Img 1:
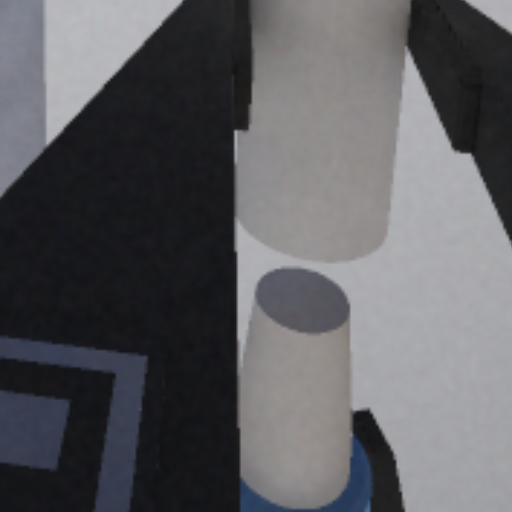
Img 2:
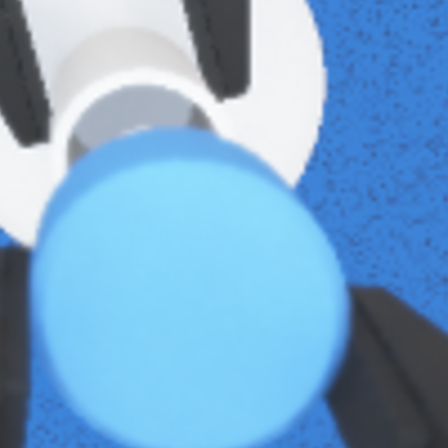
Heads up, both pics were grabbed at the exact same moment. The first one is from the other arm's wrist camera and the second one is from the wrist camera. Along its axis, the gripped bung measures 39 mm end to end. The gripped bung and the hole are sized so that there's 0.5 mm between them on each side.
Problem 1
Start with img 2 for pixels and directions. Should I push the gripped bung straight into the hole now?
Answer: Yes. It's lined up and straight, so slide it straight in.
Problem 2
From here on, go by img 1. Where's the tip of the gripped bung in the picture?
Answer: (302, 298)
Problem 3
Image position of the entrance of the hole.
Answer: (309, 211)
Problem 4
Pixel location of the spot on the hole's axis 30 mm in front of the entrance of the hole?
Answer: (293, 404)
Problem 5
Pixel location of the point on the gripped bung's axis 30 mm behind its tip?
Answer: (286, 483)
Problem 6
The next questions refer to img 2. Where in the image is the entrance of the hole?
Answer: (143, 160)
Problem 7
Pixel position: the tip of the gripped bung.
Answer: (152, 188)
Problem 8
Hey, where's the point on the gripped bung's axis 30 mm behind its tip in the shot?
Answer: (176, 277)
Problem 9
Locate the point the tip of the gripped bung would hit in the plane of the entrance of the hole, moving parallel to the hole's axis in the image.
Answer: (144, 160)
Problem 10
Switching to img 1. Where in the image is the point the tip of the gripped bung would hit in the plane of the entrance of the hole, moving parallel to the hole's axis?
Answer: (309, 211)
